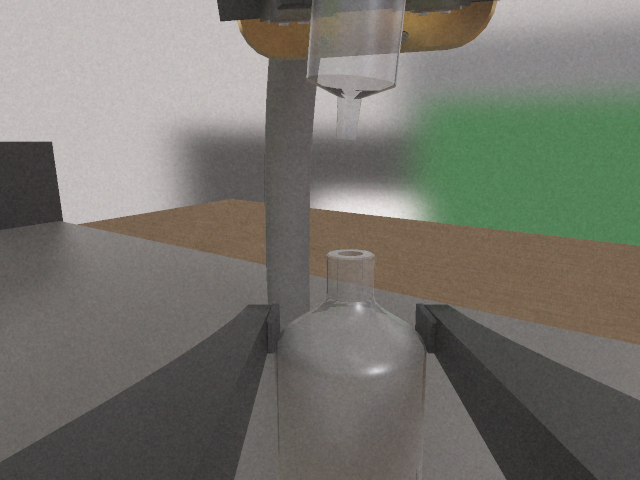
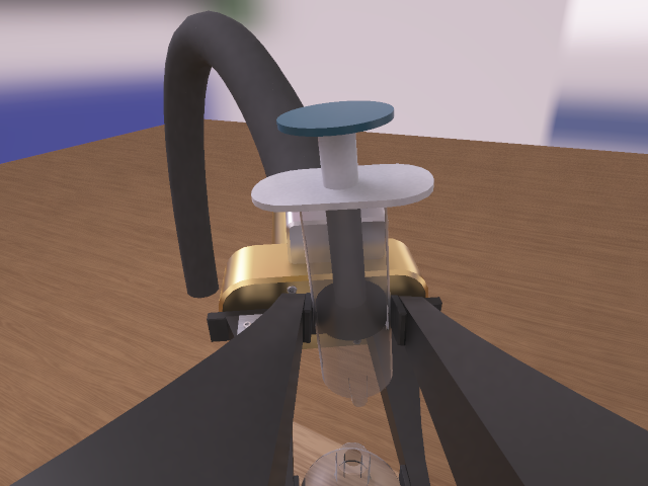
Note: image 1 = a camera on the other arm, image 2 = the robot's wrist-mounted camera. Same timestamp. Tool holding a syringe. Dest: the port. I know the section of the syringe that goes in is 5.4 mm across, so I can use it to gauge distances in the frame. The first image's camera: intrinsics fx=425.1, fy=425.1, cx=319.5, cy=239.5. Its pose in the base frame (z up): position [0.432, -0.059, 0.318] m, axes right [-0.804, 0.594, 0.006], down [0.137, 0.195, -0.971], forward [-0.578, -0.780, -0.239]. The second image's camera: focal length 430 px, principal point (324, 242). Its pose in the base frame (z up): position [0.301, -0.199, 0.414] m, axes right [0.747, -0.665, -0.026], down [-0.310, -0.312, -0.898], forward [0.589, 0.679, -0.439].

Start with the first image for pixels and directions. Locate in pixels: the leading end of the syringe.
(345, 139)
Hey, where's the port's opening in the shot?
(350, 253)
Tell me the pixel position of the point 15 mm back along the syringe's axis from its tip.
(352, 69)
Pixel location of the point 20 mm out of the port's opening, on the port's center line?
(351, 168)
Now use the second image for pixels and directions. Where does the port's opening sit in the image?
(353, 457)
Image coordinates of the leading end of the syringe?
(359, 401)
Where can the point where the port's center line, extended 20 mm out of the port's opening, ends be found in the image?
(354, 416)
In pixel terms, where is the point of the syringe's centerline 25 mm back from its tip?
(353, 335)
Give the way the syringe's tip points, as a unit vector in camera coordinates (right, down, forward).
[0.10, 0.87, 0.47]
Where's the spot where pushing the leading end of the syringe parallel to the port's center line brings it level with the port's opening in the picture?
(357, 456)
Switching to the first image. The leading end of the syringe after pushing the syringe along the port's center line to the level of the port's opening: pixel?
(344, 253)
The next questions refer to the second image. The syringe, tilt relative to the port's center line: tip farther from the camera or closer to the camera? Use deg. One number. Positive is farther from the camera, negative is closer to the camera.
-1
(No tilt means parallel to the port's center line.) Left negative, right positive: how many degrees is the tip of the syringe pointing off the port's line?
5°
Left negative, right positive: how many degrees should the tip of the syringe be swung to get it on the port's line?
-5°
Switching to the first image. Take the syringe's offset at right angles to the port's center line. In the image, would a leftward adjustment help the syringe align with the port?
No
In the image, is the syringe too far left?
Yes
